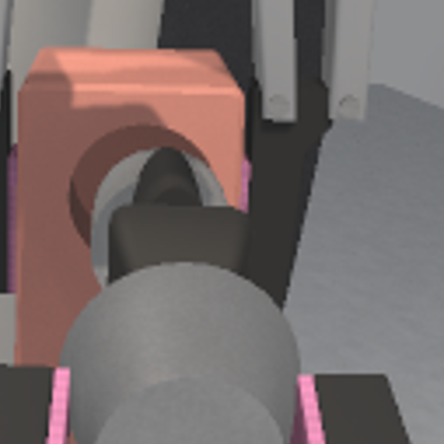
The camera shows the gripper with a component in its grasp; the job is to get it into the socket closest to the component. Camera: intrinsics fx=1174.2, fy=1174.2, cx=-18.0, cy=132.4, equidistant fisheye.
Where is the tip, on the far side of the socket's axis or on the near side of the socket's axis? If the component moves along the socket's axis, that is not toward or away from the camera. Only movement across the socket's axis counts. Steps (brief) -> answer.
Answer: Tip at [160, 212], socket at [143, 197]
Gap along the axis ≈ 6.0 mm
Pushed straight in, it lands at [159, 205]
Its miss has a component of 8.7 px to the far side
Scale that way ≈ 4.59 px/mm
Offset = 8.7 / 4.59 = 1.9 mm
Answer: Far side
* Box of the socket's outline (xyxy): [69, 124, 217, 268]
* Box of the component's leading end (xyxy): [97, 150, 223, 272]
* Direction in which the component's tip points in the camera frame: [0.11, -0.19, 0.97]
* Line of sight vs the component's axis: 15 degrees
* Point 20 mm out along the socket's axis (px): [144, 224]
